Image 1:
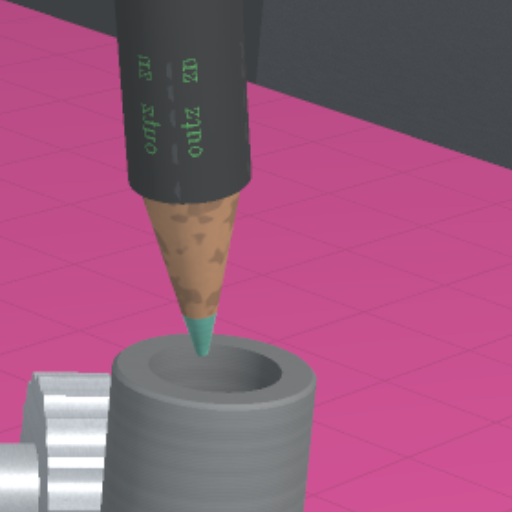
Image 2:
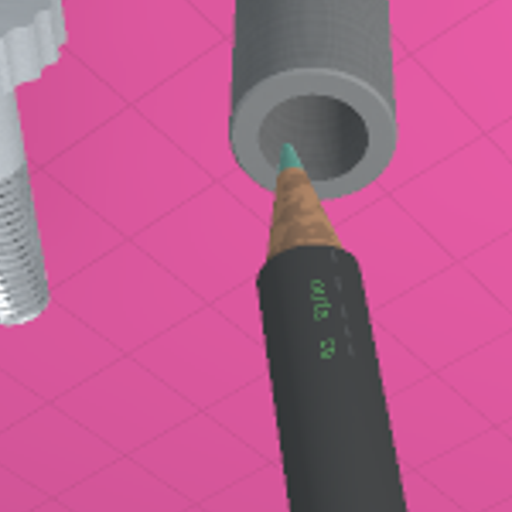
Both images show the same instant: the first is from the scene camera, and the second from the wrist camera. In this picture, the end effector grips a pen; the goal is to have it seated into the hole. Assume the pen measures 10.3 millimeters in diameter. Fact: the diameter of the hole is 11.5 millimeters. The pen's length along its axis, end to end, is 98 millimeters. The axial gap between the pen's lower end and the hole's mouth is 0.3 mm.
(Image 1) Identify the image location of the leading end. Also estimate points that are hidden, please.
[202, 353]
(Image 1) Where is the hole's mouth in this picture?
[215, 368]
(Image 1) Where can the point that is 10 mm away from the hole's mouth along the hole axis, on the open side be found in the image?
[225, 260]
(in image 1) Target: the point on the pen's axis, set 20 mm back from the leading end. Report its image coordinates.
[188, 149]
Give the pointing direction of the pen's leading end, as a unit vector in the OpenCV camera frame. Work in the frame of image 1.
[-0.05, 0.87, 0.49]
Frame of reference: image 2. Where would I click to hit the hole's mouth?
[313, 139]
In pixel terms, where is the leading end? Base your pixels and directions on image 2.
[286, 146]
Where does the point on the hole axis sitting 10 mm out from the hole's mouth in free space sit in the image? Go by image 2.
[314, 201]
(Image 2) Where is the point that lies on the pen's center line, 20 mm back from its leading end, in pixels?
[312, 298]
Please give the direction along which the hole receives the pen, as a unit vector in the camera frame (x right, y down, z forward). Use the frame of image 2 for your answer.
[-0.06, -0.71, 0.70]
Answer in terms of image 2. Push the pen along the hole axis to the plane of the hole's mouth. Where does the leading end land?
[286, 144]
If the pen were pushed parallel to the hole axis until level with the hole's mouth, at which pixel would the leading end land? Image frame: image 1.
[201, 356]
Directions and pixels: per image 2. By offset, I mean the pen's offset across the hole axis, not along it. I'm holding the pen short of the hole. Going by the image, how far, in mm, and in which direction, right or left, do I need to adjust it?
2.8 mm, right
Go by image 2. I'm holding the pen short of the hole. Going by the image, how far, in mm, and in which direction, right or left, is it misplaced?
2.8 mm, left
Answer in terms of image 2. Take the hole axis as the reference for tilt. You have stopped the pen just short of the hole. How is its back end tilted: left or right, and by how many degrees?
Right, 7°
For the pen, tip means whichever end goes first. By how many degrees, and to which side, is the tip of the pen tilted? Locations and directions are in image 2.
7° to the left
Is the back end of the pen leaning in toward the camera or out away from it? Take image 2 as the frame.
away
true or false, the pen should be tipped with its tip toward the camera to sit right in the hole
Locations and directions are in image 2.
false
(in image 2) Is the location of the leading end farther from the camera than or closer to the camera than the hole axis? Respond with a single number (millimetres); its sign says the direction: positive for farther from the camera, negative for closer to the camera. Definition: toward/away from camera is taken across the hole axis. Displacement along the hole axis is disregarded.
0.8
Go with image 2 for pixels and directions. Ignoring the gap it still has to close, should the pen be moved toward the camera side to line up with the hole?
Yes
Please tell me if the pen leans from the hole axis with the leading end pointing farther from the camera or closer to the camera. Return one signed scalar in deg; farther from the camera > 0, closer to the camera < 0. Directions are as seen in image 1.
9
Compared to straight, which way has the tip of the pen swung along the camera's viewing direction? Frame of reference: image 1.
Away from the camera
